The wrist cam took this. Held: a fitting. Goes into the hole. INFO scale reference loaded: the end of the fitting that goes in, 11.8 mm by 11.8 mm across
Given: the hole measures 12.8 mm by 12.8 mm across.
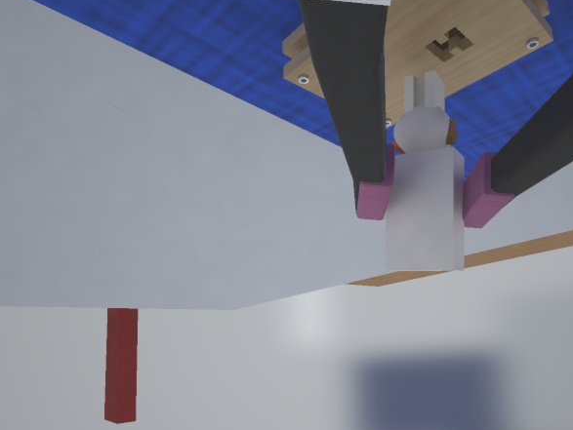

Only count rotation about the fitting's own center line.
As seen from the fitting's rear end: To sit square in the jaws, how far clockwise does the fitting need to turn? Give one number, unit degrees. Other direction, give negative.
29
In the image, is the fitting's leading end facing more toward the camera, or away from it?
away
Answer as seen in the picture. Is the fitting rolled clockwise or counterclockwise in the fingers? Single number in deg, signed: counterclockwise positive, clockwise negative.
29
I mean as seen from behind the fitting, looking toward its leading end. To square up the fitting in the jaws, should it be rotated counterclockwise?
no
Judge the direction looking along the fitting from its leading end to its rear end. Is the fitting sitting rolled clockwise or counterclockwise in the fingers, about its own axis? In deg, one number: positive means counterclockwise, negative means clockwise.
-29
